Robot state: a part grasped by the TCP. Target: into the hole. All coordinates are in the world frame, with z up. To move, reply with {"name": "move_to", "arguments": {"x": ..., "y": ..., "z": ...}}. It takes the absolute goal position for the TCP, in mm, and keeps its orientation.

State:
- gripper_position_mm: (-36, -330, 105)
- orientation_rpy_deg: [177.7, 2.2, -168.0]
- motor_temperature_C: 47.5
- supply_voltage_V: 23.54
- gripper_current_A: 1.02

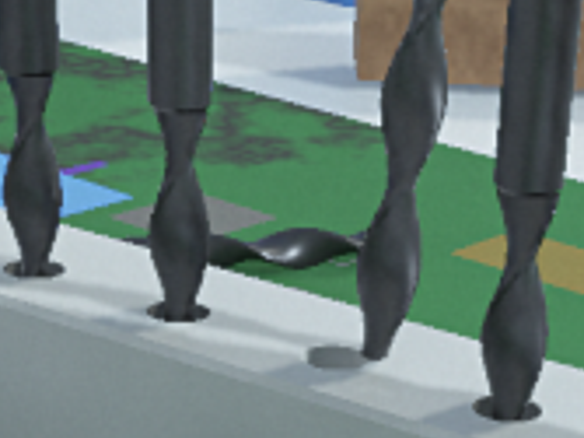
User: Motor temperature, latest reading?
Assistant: 47.5 C
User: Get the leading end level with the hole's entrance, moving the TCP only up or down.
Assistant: {"name": "move_to", "arguments": {"x": -36, "y": -330, "z": 104}}
